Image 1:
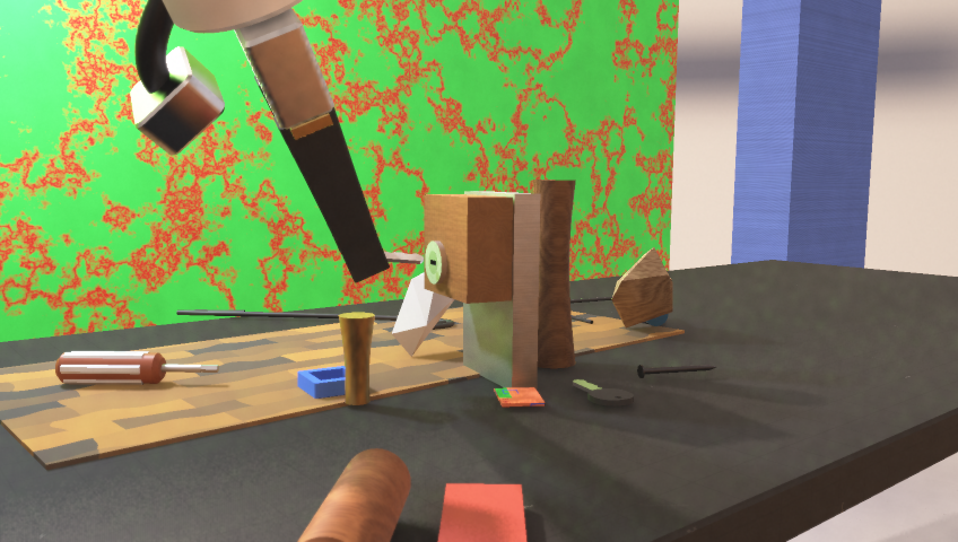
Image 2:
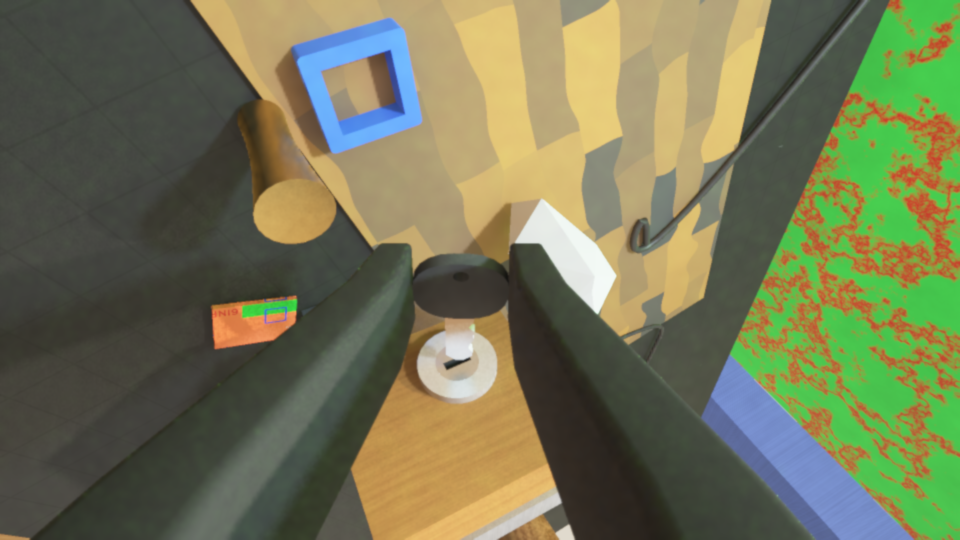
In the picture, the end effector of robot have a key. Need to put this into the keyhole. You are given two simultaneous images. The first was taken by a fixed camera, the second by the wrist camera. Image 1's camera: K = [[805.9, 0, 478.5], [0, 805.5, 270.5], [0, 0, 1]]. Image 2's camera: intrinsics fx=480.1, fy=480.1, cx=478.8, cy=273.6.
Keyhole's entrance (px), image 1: [433, 262]
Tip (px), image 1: [422, 259]
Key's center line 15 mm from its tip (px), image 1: [399, 257]
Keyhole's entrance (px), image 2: [457, 361]
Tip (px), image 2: [459, 356]
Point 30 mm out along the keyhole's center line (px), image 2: [453, 305]
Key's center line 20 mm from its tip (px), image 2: [460, 324]
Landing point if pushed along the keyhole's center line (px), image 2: [460, 367]
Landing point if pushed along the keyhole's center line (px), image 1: [433, 258]

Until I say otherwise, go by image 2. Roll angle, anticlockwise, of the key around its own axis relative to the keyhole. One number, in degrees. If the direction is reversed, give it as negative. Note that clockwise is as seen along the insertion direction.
-26.6

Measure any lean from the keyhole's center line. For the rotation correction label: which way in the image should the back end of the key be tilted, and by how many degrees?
Left, 2.1°

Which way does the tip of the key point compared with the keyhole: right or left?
Left

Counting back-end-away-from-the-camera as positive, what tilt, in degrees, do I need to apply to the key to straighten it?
5.6 degrees

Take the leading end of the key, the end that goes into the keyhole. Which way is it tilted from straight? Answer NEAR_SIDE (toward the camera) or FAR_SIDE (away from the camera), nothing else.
FAR_SIDE

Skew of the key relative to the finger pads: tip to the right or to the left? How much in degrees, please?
2.4° left

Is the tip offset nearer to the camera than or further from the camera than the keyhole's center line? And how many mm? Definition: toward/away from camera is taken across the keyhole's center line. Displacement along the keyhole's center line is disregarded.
2.2 mm nearer

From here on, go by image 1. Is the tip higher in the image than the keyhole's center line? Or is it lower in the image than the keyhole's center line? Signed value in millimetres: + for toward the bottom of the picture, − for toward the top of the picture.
-2.3

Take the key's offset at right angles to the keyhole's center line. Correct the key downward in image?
Yes
